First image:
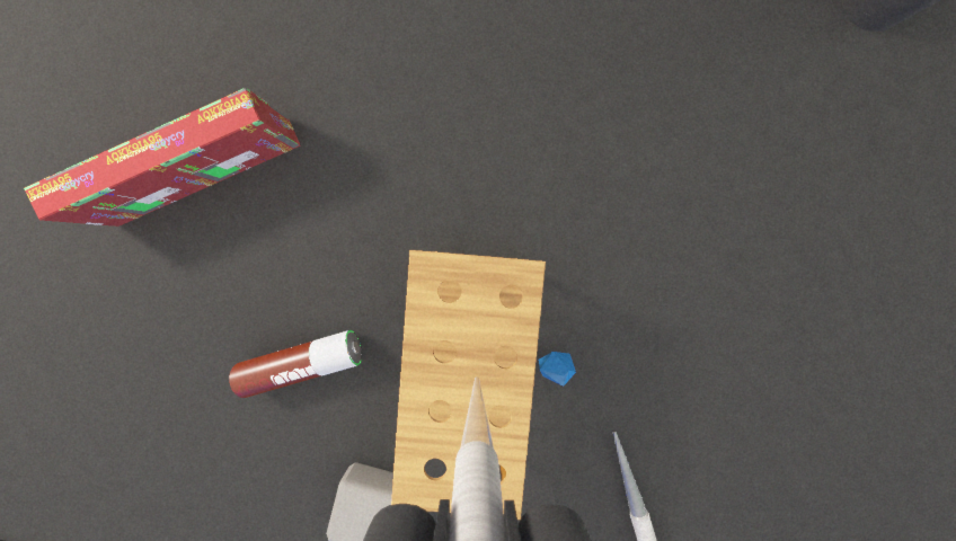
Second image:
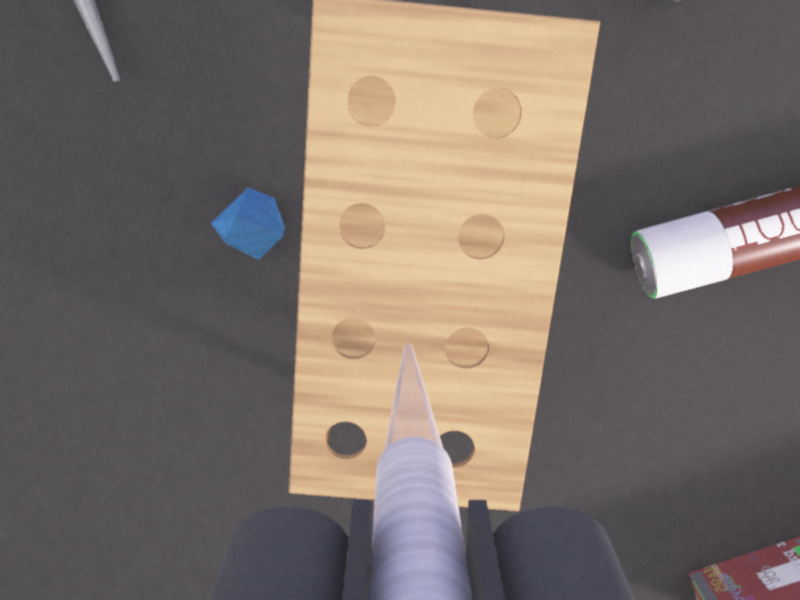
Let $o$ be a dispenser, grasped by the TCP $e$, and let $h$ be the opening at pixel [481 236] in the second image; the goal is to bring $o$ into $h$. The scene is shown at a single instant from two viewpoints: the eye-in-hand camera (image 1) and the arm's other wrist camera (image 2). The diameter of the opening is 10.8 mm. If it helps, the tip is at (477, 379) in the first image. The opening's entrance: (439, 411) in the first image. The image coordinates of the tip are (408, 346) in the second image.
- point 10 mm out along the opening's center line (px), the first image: (437, 421)
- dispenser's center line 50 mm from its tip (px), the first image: (477, 452)
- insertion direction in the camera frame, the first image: [0.02, -0.06, 1.00]
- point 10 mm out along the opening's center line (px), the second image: (486, 246)
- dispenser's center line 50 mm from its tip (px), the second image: (413, 458)
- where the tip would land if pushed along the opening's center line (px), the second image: (407, 322)
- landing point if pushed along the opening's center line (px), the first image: (476, 366)
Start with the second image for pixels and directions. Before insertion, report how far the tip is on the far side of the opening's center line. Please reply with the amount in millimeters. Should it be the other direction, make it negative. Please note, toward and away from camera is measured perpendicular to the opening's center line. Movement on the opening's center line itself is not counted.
16.4
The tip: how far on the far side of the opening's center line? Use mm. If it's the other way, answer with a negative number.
16.4
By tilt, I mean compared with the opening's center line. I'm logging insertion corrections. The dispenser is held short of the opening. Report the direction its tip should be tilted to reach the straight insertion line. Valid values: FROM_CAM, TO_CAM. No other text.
TO_CAM
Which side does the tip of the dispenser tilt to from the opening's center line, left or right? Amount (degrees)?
left, 1°
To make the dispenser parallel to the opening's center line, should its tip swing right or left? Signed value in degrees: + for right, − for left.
1
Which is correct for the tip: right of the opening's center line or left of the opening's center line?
left
